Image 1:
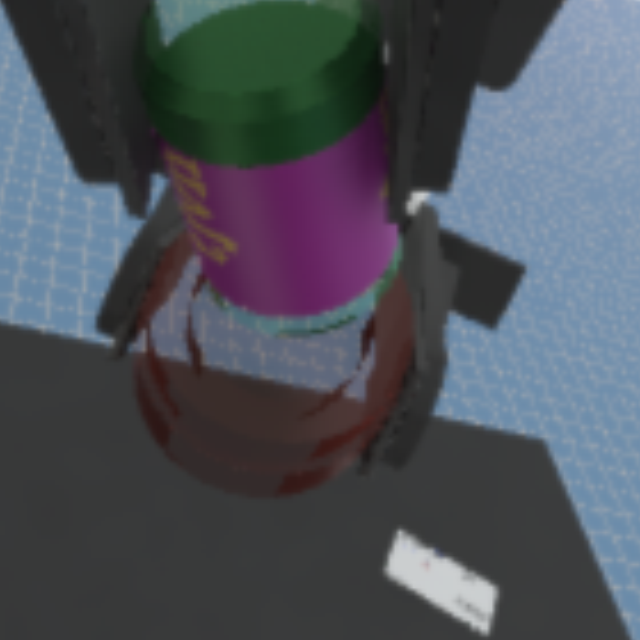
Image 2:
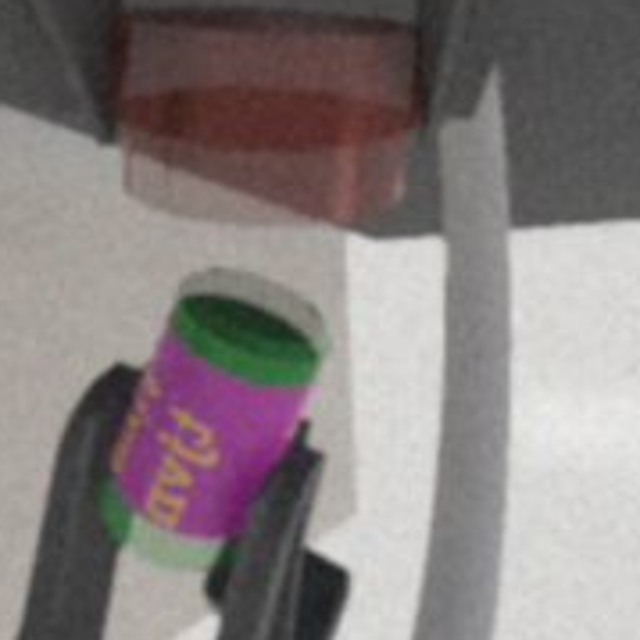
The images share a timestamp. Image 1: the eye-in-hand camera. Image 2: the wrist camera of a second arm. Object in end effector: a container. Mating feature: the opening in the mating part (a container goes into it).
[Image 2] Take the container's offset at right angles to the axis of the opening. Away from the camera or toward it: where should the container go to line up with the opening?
Toward it
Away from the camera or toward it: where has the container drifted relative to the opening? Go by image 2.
Away from it
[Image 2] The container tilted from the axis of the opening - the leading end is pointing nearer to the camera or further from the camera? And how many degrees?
0°
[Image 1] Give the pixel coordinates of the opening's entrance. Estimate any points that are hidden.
(284, 310)
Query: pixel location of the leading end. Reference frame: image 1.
(302, 260)
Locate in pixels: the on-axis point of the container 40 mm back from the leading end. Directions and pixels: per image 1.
(254, 30)
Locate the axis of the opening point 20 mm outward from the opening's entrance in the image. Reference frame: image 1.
(308, 248)
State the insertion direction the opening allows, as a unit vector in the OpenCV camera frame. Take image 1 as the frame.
[-0.19, 0.53, 0.82]
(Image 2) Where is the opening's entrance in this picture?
(264, 180)
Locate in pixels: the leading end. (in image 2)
(260, 303)
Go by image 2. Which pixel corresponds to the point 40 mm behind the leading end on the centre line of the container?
(174, 508)
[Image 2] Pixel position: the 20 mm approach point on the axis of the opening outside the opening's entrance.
(259, 303)
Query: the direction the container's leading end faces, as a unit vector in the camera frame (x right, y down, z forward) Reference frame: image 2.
[0.38, -0.91, -0.18]
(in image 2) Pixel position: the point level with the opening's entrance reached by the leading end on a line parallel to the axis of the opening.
(265, 174)
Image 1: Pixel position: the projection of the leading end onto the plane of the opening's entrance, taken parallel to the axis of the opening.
(278, 326)
